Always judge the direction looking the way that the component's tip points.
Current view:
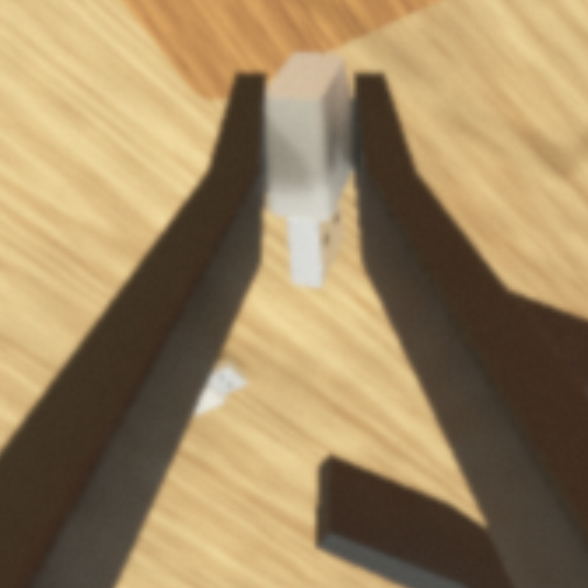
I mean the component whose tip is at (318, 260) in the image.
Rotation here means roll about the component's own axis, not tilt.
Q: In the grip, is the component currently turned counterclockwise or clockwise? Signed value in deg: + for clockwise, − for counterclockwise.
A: 17
